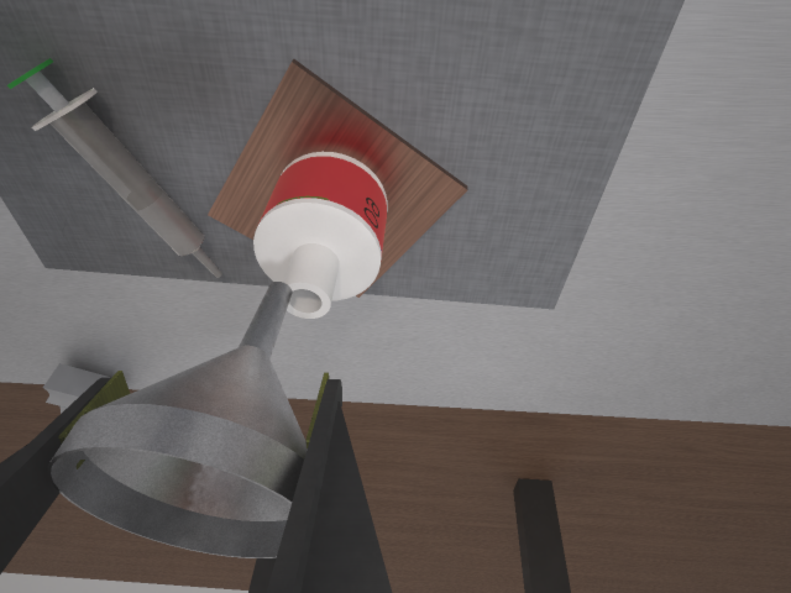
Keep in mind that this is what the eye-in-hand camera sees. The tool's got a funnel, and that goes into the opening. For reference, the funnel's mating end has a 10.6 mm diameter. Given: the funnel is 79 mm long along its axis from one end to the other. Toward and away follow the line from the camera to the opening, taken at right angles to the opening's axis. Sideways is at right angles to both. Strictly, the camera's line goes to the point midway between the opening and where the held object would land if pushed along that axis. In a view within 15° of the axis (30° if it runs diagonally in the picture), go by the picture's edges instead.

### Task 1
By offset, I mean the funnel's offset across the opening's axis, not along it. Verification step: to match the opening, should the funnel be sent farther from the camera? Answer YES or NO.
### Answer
YES
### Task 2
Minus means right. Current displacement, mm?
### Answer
9.4 mm
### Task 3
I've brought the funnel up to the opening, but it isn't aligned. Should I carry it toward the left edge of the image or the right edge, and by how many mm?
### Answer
The right edge, 9.4 mm
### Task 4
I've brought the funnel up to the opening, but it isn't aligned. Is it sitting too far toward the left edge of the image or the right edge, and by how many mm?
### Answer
The left edge, 9.4 mm
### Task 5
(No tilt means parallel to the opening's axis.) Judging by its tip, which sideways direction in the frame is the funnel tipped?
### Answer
Right
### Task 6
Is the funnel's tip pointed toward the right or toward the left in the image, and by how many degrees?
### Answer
Toward the right, 3°
